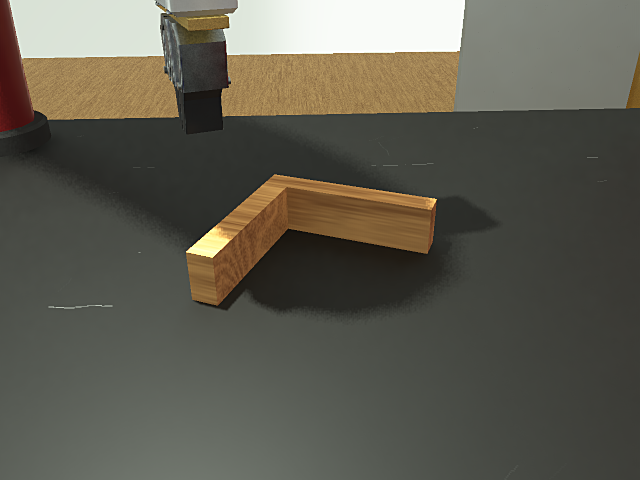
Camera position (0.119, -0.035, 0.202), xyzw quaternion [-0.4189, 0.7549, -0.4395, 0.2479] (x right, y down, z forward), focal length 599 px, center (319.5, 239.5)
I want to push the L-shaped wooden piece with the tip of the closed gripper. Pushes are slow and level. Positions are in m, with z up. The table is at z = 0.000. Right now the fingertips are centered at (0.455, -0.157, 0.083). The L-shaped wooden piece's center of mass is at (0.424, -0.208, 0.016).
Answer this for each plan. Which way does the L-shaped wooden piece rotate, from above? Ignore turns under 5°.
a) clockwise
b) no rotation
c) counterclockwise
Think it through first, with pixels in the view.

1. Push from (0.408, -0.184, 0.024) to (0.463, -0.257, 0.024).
Center of mass: (301, 224)
Path: (281, 233) to (332, 178)
Looking along the push, its line passes 0.001 m left of the center of mass.
That leaves almost no lever to turn it.
Answer: b
